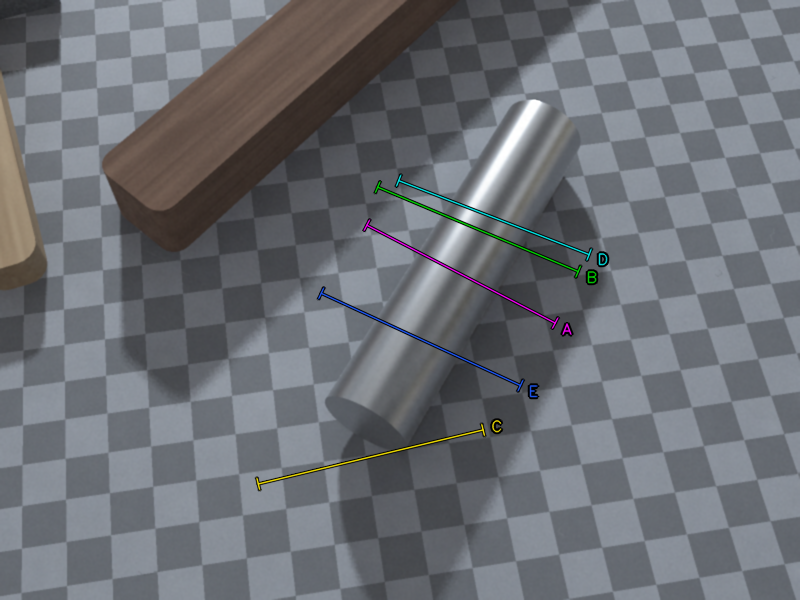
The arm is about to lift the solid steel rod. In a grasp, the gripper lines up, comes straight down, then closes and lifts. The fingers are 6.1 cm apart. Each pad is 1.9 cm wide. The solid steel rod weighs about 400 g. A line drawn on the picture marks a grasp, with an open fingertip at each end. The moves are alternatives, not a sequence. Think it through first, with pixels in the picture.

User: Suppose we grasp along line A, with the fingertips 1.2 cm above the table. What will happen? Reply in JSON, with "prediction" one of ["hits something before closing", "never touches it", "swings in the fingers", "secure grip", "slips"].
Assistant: Open fingertips: (366, 225) and (555, 323)
Way in: clear.
The fingers overlap it by 1.3 cm from their tips.
Width at the pads: 2.4 cm
Once gripped, the pads press on it head-on.
Weight: about 400 g
Center of mass: (460, 266), 0.2 cm horizontally from the middle of where it's gripped
The pads can hold that.
Answer: {"prediction": "secure grip"}

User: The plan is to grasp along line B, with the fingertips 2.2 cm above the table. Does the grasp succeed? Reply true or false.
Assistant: Open fingertips: (377, 187) and (578, 271)
Way in: clear.
The fingers overlap it by 0.2 cm from their tips.
They meet a corner or a slope.
That's too steep for friction to hold.
Answer: false

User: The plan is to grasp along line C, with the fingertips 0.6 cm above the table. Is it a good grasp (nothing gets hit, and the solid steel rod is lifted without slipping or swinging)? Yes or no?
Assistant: Open fingertips: (258, 483) and (483, 429)
Way in: clear.
The fingers overlap it by 1.8 cm from their tips.
They meet a corner or a slope.
That's too steep for friction to hold.
Answer: No
